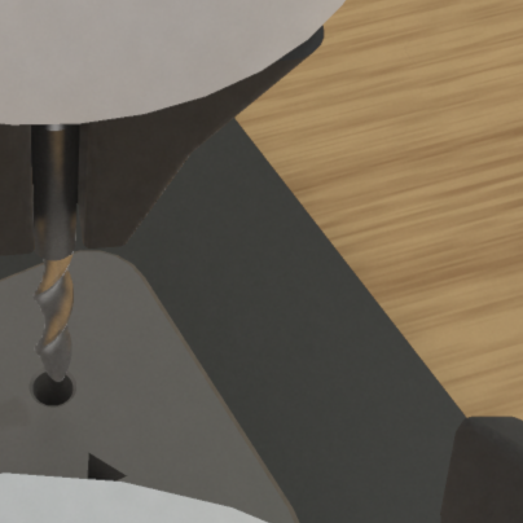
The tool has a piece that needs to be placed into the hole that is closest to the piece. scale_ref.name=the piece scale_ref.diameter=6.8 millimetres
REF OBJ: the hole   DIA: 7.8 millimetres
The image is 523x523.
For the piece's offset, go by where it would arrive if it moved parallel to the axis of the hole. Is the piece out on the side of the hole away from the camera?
No
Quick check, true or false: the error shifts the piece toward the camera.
True
